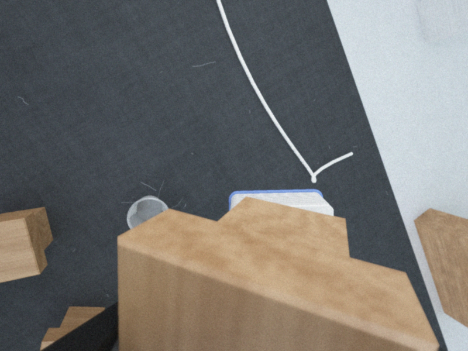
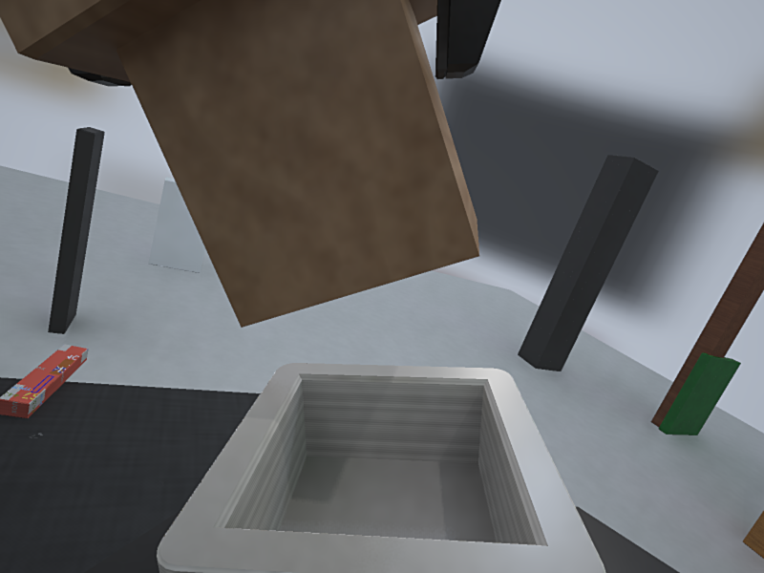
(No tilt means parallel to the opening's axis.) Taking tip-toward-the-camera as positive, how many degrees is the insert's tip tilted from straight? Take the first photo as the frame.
-7 degrees

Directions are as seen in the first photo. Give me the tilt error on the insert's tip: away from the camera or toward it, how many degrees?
Away from the camera, 7°

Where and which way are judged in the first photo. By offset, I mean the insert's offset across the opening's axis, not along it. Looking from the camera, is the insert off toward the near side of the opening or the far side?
Near side

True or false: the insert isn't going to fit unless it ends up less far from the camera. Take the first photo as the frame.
False

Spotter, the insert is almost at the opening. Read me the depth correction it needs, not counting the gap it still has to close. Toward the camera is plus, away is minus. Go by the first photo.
-17.0 mm

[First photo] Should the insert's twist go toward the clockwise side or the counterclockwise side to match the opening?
counterclockwise

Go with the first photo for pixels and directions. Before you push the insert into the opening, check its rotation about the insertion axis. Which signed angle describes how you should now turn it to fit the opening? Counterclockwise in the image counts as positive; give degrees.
+8°

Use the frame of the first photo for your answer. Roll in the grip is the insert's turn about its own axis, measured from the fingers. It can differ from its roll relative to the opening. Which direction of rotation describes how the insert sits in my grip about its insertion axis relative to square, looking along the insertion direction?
Clockwise

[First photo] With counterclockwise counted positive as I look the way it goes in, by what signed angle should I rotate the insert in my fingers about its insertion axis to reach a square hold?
7°

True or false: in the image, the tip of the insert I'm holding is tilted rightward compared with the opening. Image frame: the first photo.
True

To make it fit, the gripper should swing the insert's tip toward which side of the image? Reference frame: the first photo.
Left
